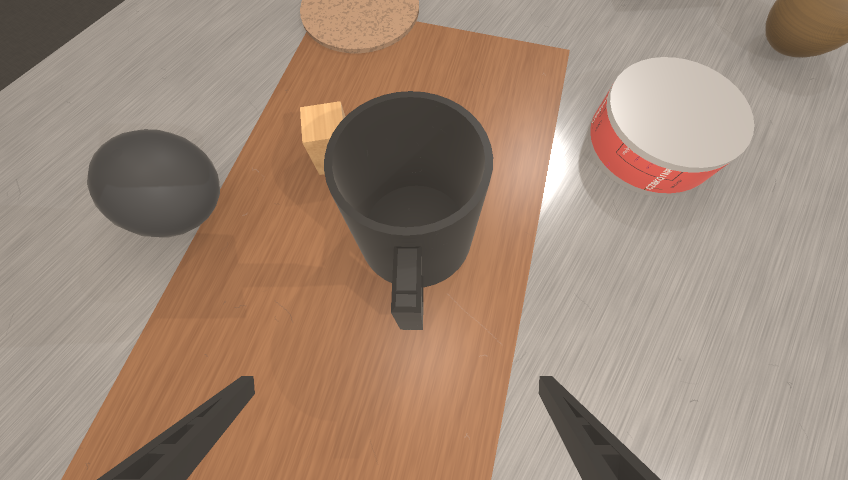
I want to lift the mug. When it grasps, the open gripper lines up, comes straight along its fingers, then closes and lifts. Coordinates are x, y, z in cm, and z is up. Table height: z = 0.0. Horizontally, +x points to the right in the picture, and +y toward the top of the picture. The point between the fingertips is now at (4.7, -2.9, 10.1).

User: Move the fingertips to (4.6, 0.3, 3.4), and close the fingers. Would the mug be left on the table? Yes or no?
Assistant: No
